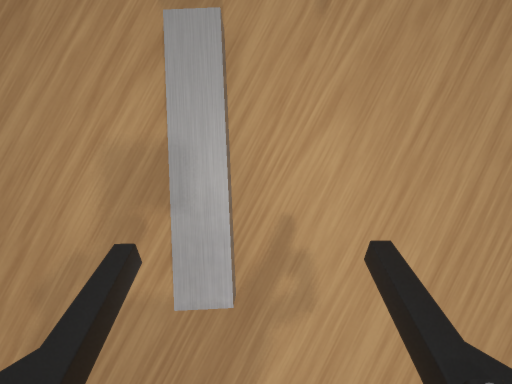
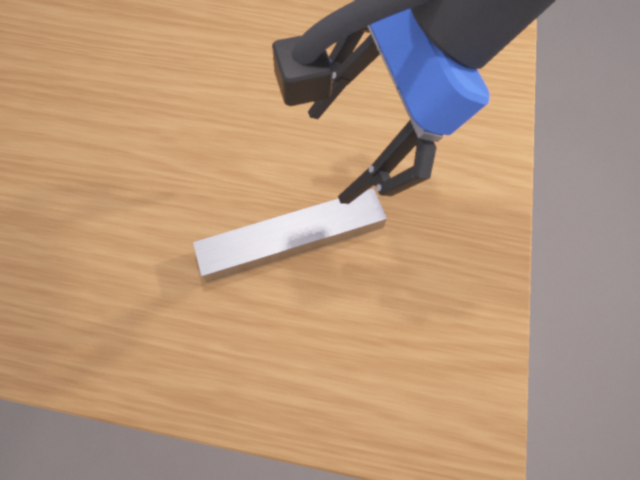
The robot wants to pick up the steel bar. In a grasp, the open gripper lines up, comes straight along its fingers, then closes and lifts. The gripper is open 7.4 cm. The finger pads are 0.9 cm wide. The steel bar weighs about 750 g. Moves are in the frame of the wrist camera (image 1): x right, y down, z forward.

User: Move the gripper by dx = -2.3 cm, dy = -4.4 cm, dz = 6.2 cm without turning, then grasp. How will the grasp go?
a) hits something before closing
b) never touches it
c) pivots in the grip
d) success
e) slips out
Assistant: d

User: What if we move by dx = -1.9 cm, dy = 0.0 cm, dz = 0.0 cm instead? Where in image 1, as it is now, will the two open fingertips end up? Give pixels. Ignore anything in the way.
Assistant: (81, 253) and (309, 250)

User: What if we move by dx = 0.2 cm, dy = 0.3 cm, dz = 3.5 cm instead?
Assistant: (178, 240) and (336, 238)
